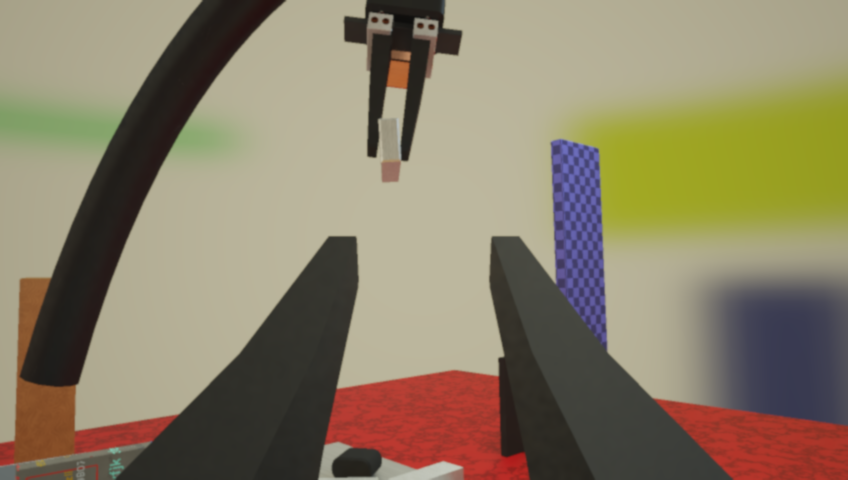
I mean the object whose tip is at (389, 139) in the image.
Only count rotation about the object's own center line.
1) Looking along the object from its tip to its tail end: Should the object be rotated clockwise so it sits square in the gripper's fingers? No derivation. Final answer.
Yes
